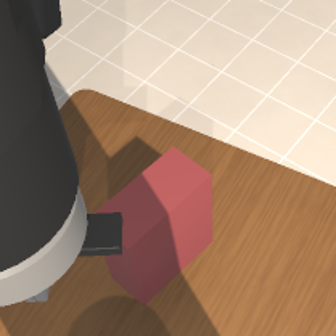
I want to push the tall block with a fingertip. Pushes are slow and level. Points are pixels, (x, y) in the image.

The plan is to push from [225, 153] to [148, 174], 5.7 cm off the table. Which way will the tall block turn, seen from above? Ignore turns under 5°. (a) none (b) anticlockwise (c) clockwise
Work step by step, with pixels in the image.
In the image, it goes mostly left.
The center of mass is at [157, 230]. Projected to the push's height, it's at [154, 212].
The push's line passes above the center of mass.
Pushing left, above the center of mass, turns it counterclockwise.
Answer: b
